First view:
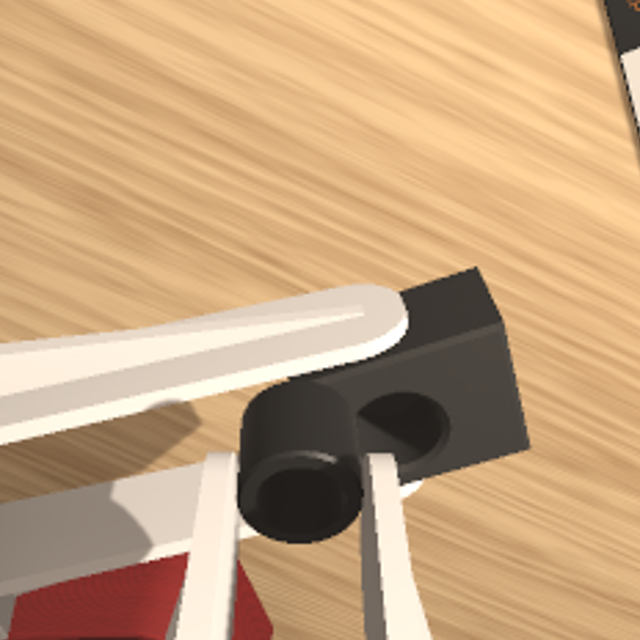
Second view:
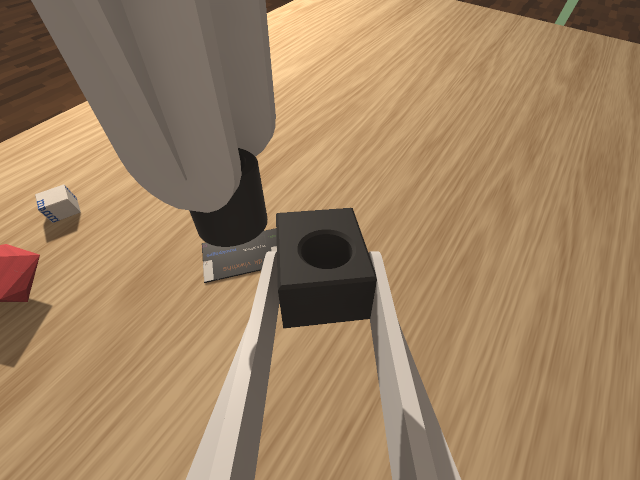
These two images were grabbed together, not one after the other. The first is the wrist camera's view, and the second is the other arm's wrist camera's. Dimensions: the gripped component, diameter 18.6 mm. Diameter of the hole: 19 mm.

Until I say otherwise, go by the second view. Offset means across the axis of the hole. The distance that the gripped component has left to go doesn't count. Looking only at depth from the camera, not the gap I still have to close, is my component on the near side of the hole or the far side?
It's on the near side.
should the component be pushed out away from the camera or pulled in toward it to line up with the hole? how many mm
pushed out away from the camera, 12.8 mm
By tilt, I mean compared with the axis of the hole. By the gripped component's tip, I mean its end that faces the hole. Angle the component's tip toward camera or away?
toward
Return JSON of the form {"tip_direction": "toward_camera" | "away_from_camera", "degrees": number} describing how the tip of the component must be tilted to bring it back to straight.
{"tip_direction": "toward_camera", "degrees": 2}
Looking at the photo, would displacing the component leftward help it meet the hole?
No
